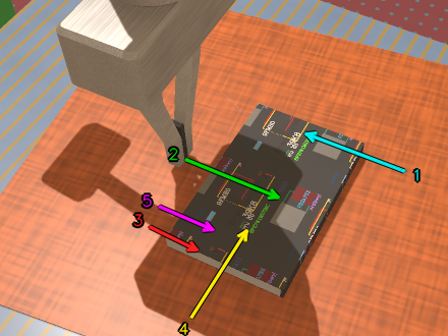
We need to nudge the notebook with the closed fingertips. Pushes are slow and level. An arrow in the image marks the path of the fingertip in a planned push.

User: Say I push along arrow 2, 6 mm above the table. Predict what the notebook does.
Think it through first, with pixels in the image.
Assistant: The push goes from (186, 159) to (277, 197).
In the image, it goes mostly right.
The center of mass is at (269, 192).
The push's line passes through the center of mass.
Pushing right, through the center of mass, slides it with almost no turn.
Answer: It slides along with almost no turn.
